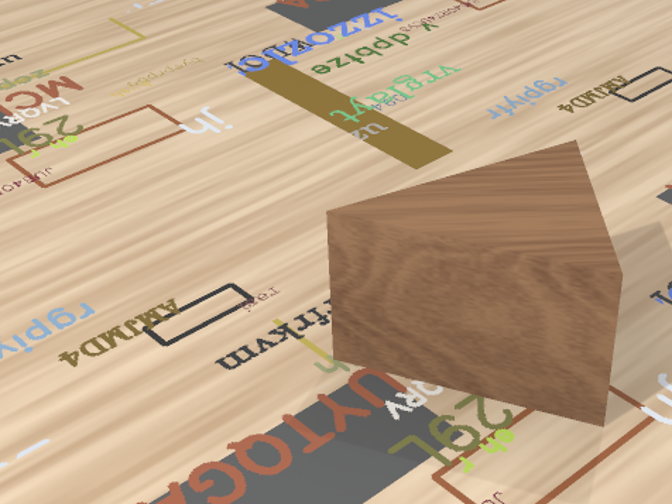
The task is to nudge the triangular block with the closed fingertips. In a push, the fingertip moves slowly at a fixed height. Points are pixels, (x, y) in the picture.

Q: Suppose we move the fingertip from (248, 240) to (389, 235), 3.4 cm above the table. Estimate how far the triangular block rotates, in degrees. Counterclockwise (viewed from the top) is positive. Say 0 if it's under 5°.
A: 0
